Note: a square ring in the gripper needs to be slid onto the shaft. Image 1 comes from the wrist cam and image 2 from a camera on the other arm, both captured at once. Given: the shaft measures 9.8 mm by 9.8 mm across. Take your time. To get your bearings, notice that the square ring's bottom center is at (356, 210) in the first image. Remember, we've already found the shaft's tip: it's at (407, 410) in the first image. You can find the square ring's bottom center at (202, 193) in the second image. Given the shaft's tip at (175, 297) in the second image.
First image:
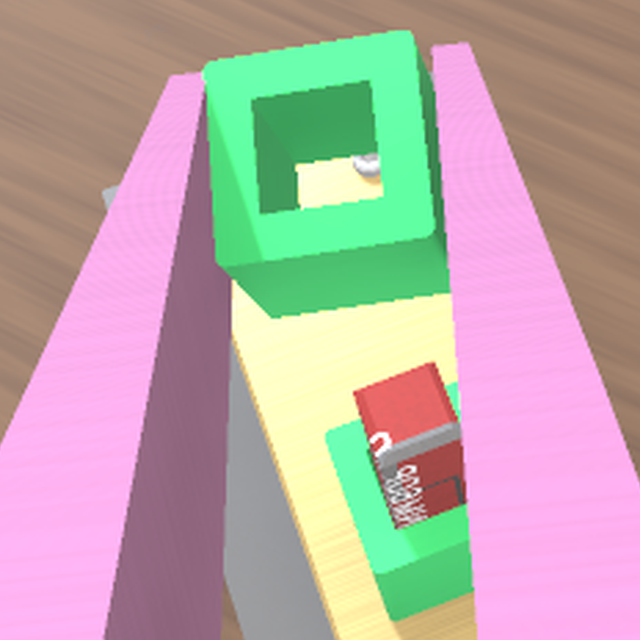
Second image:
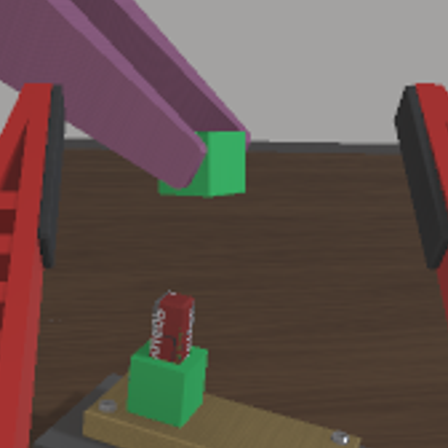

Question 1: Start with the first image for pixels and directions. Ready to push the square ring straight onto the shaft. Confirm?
Not yet. Tilt the square ring's rear end 7 degrees right and 10 degrees away from the camera, pivoting on its bottom. Turn it 16 degrees counterclockwise, as seen from its rear end. Move the square ring 6 mm towards the camera. Then push it straight on.
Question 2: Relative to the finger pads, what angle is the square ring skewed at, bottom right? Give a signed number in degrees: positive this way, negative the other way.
+6
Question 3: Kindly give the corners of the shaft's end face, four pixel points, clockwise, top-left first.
(362, 392), (428, 367), (452, 428), (386, 453)
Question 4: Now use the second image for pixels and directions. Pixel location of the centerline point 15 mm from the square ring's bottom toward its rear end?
(202, 143)
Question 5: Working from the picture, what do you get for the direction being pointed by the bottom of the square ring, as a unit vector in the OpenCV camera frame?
[0.01, 1.00, 0.03]
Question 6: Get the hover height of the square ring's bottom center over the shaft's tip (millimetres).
35 mm
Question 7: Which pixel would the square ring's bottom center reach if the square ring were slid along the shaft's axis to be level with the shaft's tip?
(191, 302)
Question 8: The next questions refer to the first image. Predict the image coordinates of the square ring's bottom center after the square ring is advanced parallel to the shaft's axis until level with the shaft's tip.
(394, 363)
